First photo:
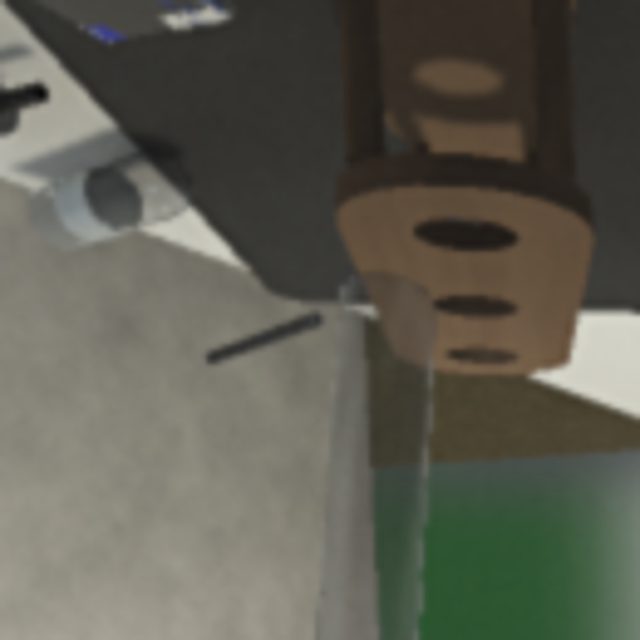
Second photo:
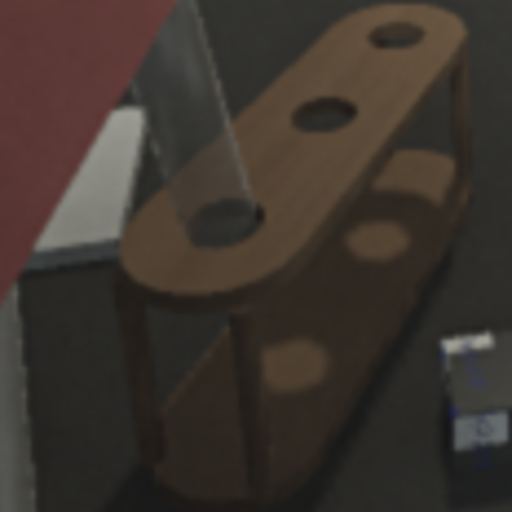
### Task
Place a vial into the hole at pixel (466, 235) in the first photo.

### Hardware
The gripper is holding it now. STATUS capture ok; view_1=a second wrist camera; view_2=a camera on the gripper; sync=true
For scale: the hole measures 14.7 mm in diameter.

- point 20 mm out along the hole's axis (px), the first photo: [471, 378]
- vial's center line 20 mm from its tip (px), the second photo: [194, 142]
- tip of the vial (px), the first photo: [389, 295]
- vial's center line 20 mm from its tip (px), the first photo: [380, 437]
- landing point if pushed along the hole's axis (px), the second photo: [227, 283]
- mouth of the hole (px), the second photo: [225, 222]

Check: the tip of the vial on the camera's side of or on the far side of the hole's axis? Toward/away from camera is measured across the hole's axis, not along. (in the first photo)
camera's side
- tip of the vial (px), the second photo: [219, 221]

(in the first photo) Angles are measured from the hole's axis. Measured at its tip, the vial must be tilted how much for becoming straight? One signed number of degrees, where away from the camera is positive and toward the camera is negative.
-16°

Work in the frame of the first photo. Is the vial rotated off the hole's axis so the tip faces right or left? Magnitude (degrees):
5° right

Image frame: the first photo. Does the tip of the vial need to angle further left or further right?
Further left
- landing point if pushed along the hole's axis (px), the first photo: [384, 195]
